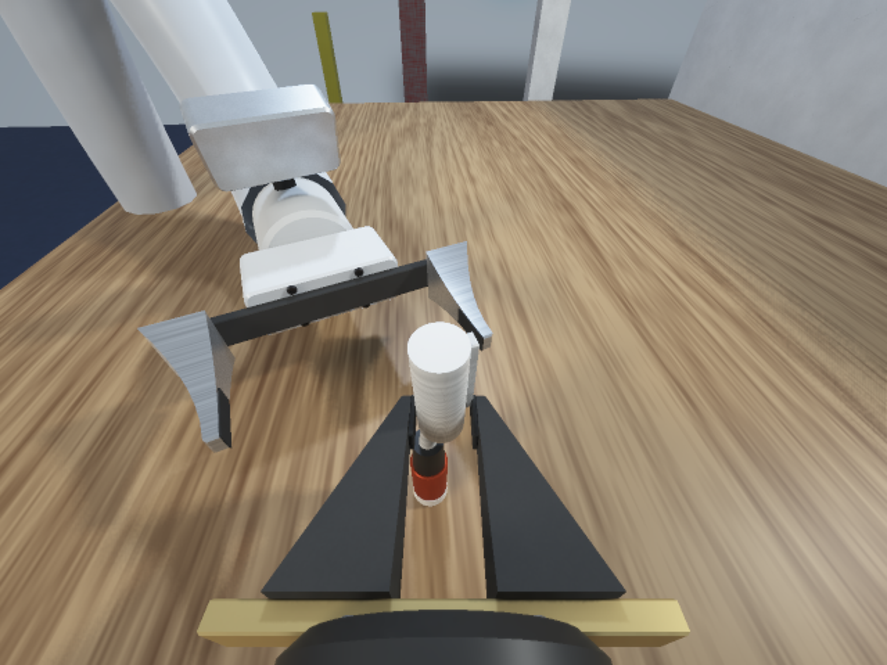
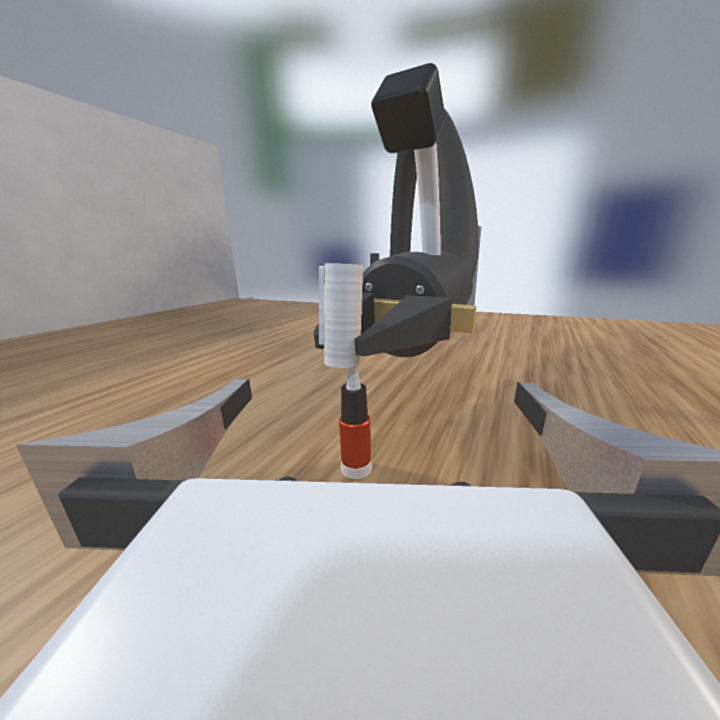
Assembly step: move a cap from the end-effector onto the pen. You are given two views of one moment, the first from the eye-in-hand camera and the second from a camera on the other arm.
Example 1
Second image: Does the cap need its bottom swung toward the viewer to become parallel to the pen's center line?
No
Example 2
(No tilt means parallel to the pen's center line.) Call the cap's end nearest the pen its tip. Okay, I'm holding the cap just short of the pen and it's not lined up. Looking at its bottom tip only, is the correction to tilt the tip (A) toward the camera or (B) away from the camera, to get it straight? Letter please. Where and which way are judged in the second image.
B
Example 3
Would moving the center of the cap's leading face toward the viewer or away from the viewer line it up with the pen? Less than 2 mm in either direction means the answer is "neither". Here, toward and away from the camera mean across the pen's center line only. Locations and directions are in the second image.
neither
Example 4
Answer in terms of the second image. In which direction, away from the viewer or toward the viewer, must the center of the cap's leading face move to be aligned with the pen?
Toward
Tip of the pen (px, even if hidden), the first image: x=427, y=426
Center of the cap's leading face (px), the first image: x=441, y=421
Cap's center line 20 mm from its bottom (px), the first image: x=440, y=394
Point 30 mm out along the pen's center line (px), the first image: x=424, y=375
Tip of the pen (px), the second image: x=352, y=366
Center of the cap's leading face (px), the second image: x=342, y=363
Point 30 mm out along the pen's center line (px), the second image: x=350, y=303
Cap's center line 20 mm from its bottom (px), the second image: x=342, y=322
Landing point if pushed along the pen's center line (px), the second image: x=342, y=365
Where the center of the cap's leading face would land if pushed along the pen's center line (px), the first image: x=441, y=422
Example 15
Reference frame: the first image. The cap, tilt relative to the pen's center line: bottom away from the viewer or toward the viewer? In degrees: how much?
Away, 6°
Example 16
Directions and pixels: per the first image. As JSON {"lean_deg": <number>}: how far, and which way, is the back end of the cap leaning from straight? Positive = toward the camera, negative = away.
{"lean_deg": 6}
